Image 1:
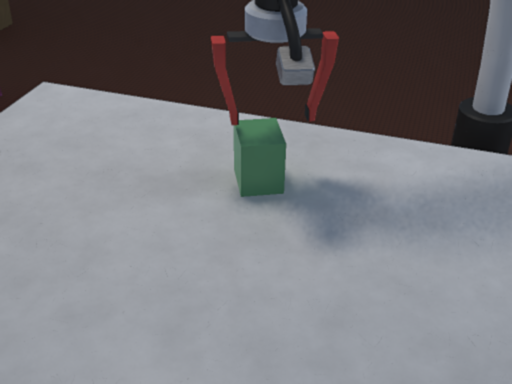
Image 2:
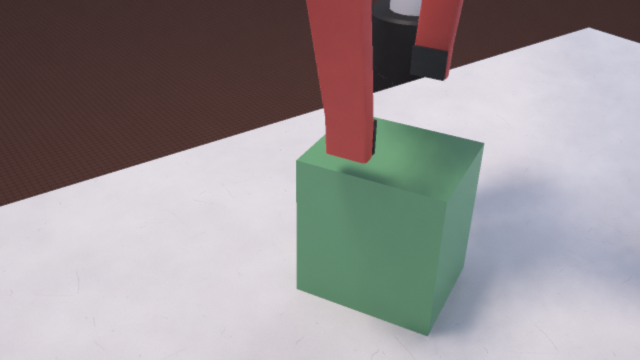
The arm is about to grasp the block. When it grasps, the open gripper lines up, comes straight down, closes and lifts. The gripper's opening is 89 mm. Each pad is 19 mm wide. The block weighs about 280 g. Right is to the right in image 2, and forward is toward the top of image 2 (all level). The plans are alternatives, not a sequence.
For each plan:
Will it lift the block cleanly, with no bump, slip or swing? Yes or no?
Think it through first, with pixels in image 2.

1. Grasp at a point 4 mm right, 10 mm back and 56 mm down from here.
Open fingertips: [358, 266] and [425, 177]
Their height above the table: 32 mm
Way in: clear.
The fingers overlap it by 44 mm from their tips.
Width at the pads: 57 mm
Once gripped, the pads press on it head-on.
Weight: about 280 g
Center of mass: [387, 218], 1 mm horizontally from the middle of where it's gripped
The pads can hold that.
Answer: Yes

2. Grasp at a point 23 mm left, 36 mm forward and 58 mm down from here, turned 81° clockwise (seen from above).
Open fingertips: [268, 159] and [417, 188]
Their height above the table: 30 mm
Way in: clear.
Between the pads: nothing. They close 2 mm to the side of it.
Answer: No

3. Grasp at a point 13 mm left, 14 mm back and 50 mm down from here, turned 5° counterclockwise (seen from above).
Open fingertips: [328, 264] and [390, 171]
Their height above the table: 38 mm
Way in: clear.
The fingers overlap it by 38 mm from their tips.
Width at the pads: 58 mm
Once gripped, the pads press on it head-on.
Weight: about 280 g
Center of mass: [387, 218], 12 mm horizontally from the middle of where it's gripped
The pads can hold that.
Answer: Yes
